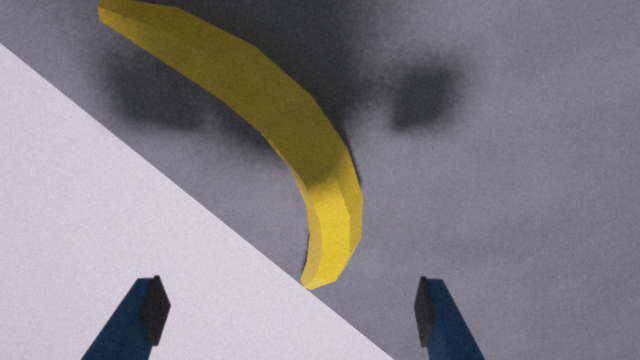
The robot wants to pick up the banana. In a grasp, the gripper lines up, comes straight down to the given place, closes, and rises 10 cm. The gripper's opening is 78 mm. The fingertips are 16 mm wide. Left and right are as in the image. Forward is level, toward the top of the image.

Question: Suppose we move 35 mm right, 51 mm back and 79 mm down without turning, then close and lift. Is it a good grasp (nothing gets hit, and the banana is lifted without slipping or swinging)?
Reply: Yes.
